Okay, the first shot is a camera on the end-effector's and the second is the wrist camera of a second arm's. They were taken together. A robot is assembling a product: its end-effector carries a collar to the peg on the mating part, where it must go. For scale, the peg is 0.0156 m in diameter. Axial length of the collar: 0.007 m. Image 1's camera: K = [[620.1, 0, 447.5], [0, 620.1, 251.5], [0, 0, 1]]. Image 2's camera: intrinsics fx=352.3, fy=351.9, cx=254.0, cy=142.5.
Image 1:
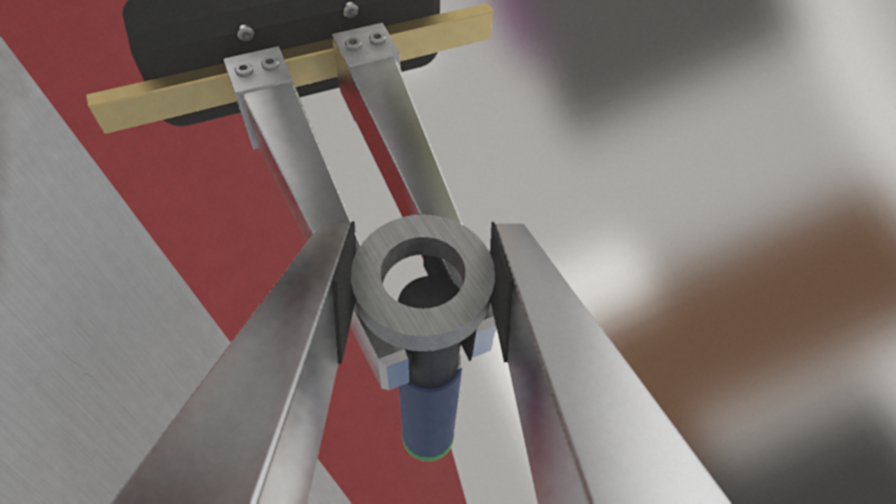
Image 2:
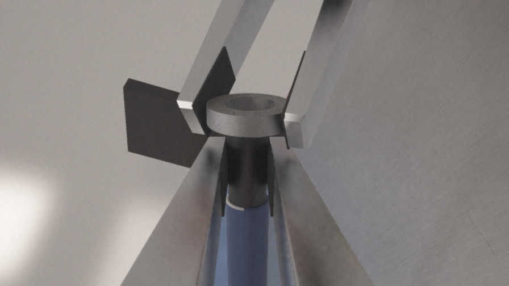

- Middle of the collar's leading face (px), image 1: (423, 288)
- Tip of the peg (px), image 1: (431, 304)
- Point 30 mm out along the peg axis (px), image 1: (433, 225)
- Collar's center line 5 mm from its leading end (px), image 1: (423, 277)
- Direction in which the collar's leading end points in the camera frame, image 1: [-0.03, 0.56, 0.83]
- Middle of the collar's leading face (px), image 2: (249, 122)
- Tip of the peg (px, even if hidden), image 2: (247, 128)
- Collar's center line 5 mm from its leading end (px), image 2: (249, 109)
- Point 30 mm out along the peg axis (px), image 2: (247, 45)
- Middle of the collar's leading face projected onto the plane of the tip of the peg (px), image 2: (249, 130)
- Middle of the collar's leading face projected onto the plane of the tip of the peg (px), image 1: (423, 295)
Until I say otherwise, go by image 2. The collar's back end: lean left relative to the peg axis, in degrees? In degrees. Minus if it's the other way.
-0.3
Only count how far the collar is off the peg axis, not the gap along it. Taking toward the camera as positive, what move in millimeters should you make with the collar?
-3 mm
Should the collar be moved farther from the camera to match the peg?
Yes
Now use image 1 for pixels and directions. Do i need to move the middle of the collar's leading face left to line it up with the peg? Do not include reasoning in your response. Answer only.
No
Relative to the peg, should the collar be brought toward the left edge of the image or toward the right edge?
It should be brought toward the right edge.
